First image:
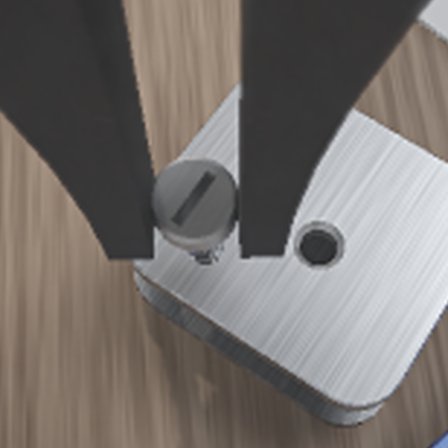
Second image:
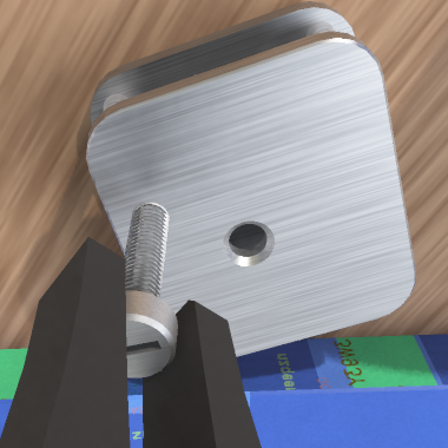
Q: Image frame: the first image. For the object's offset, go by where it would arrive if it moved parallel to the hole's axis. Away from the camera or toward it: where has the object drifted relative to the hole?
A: Toward it
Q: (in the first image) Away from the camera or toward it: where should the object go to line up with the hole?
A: Away from it
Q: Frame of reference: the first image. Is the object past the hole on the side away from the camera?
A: No
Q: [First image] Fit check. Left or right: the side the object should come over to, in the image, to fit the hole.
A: Right
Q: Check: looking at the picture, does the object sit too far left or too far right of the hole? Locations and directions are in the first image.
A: Too far left
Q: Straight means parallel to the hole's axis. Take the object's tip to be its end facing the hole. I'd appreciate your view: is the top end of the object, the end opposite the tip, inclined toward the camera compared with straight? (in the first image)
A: Yes
